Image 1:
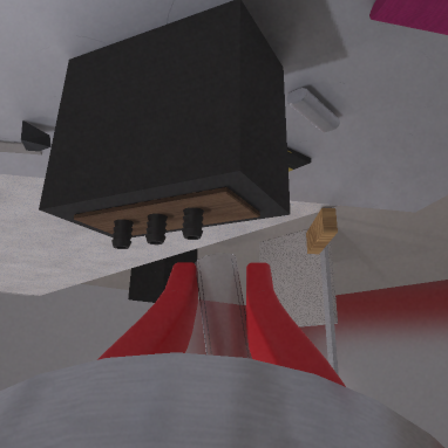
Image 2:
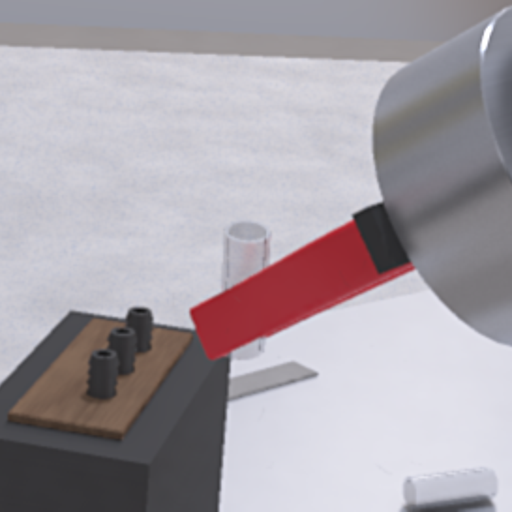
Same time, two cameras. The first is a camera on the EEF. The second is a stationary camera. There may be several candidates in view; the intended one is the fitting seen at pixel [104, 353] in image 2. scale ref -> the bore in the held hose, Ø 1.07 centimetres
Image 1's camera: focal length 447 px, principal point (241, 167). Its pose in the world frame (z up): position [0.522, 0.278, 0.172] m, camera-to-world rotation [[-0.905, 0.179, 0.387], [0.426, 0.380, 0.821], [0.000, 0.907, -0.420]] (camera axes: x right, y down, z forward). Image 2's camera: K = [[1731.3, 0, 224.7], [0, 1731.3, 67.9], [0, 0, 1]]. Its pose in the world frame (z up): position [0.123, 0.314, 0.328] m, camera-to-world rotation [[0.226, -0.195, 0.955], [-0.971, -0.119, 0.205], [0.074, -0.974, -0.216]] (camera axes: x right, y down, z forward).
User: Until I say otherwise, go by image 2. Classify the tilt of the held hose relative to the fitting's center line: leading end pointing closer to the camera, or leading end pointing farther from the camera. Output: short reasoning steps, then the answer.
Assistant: Leading end at (241, 348)
30 mm back along its center line: (246, 258)
If it were straight, that would be at (249, 250)
The difference has a component of 6.5 px closer to the camera
At about 1.12 px/mm, that's 6.5 / 1.12 = 5.8 mm
Its rear end leans asin(5.8 / 30) = 11° that way, so its leading end points farther from the camera
So: farther
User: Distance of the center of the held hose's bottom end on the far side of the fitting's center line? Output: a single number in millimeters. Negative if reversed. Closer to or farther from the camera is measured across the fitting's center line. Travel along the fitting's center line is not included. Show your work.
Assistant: Image 2: leading end at (241, 348), fitting at (104, 353)
Image 1: leading end at (215, 260), fitting at (192, 237)
Let g be the gap along the axis, d the offset away from image 2's camera, and s the offset to the right in image 2
s ≈ 42.2 mm
In image 2 it looks 3.7 mm out along the axis: 0.93 g + 0.38 d - 0.01 s = 3.7
In image 1 it looks 7.8 mm across the axis (right is positive): -0.71 d - 0.71 s = 7.8
Solving: g = 26.2 mm, d = -53.2 mm
So: -53.2
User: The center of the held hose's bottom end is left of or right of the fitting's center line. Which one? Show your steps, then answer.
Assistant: Leading end at (241, 348), fitting at (104, 353)
Gap along the axis ≈ 26.3 mm
Pushed straight on, it lands at (235, 431)
Its miss has a component of 136.0 px right
Scale that way ≈ 3.23 px/mm
Offset = 136.0 / 3.23 = 42.1 mm
So: right
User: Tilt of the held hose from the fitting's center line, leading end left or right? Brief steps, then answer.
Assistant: Leading end at (241, 348)
30 mm back along its center line: (246, 258)
If it were straight, that would be at (249, 250)
The difference has a component of 3.8 px left
At about 3.49 px/mm, that's 3.8 / 3.49 = 1.1 mm
Its rear end leans asin(1.1 / 30) = 2° that way, so its leading end points right
So: right
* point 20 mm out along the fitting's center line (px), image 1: (190, 279)
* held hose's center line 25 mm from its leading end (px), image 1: (227, 341)
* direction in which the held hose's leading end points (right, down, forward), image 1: [-0.17, -0.85, 0.49]
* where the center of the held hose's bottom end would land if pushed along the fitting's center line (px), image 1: (217, 185)
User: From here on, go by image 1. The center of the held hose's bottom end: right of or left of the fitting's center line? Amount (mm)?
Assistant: right, 9.2 mm
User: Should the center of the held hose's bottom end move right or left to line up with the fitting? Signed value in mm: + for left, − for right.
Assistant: 9.2
